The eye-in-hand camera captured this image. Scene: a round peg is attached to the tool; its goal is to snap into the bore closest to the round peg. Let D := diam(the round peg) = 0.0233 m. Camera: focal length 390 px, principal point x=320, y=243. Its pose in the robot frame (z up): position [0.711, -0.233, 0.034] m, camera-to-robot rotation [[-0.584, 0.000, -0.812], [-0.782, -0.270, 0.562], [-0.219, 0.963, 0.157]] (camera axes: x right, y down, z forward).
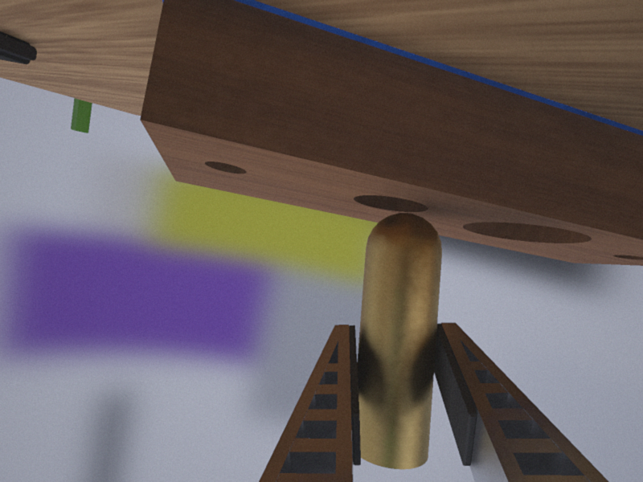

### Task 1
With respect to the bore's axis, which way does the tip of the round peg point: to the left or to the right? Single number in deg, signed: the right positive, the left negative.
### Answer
-5
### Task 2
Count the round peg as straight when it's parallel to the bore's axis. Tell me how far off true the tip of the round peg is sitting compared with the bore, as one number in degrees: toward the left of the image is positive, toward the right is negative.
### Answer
5°
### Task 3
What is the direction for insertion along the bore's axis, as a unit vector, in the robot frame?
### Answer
[-0.14, 0.17, -0.98]
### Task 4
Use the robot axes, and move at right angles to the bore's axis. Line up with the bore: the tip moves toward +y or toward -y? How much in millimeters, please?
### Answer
5 mm +y
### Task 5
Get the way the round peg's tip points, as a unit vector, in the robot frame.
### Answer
[-0.08, 0.23, -0.97]
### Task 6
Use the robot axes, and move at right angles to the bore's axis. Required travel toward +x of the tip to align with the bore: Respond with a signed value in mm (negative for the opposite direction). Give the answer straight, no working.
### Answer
+2
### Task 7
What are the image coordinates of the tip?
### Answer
x=405, y=213
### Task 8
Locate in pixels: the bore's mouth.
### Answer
x=390, y=204
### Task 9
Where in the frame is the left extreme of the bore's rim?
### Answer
x=353, y=199
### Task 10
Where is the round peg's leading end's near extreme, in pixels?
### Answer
x=406, y=212
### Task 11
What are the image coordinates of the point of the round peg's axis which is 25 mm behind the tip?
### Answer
x=400, y=293
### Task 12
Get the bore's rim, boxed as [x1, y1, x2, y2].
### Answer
[353, 195, 428, 212]
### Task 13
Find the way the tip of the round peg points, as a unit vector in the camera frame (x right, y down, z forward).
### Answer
[0.08, -1.00, 0.04]
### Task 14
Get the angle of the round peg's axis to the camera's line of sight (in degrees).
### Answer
83
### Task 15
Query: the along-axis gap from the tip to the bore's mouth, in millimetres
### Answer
2
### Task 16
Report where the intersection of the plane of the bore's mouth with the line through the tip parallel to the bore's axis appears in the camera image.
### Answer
x=407, y=206
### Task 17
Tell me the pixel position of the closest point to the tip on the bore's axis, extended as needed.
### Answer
x=389, y=211
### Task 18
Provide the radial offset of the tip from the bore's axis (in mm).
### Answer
5
